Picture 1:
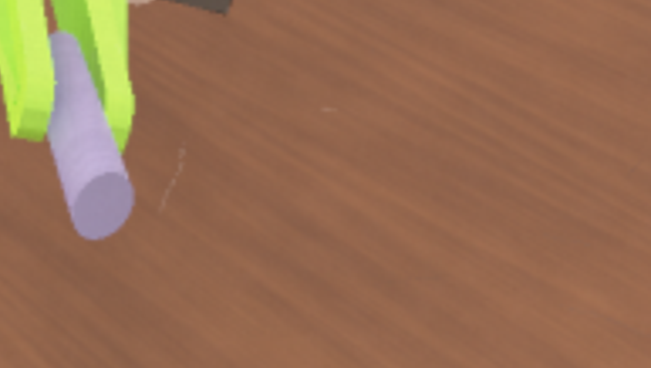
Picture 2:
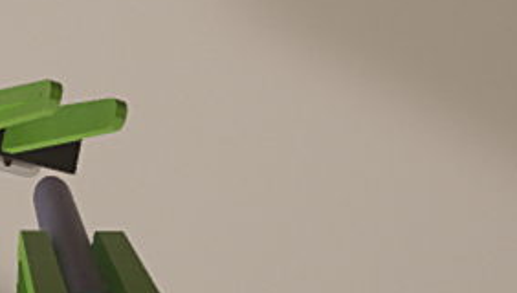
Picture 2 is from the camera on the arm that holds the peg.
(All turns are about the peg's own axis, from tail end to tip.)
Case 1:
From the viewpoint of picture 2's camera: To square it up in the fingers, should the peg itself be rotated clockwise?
yes
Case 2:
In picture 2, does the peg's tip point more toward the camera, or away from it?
away
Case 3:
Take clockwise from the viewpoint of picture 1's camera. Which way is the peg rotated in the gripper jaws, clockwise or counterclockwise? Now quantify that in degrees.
13° clockwise
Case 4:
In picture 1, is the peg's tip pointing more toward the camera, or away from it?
toward
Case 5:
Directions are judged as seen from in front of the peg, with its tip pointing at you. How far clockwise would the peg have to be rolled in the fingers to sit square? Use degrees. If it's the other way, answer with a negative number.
-13
